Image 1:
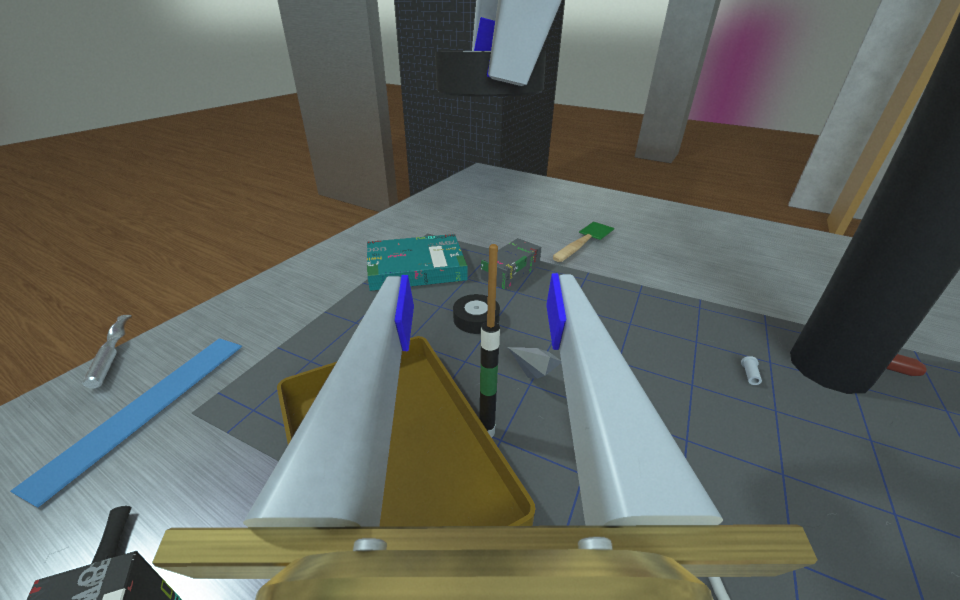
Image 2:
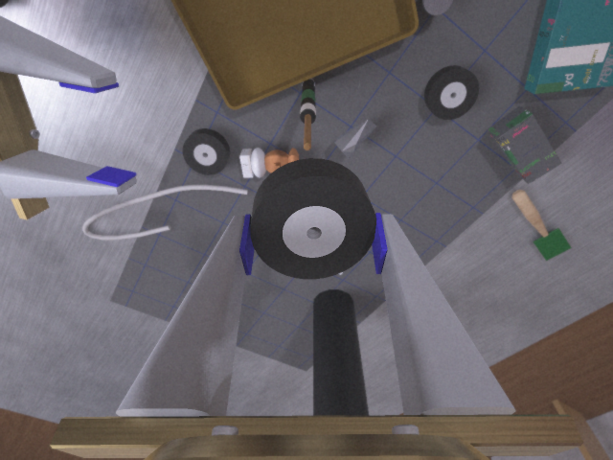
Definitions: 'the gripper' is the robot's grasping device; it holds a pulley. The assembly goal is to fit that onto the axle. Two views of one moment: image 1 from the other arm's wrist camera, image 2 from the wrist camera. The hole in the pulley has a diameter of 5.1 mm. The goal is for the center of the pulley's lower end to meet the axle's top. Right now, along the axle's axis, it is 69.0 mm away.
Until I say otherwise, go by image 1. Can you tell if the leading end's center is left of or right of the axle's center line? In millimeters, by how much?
3.7 mm left

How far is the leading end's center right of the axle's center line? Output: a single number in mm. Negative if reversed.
-3.7

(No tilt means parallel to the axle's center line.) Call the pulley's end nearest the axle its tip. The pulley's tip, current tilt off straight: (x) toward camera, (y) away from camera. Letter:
x

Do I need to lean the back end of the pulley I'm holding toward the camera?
Yes.

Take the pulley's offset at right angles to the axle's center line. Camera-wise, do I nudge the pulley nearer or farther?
nearer
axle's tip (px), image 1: [493, 245]
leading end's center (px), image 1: [490, 91]
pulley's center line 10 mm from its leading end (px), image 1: [490, 63]
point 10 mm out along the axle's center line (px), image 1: [494, 226]
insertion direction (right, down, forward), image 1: [-0.01, 0.82, 0.57]
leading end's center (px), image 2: [310, 211]
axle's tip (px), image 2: [307, 147]
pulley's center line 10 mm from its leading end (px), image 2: [313, 226]
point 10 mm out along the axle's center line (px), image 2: [307, 154]
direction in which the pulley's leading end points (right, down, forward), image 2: [-0.08, -0.58, 0.81]
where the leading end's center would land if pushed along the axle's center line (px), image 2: [310, 141]
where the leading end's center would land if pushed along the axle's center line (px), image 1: [486, 243]
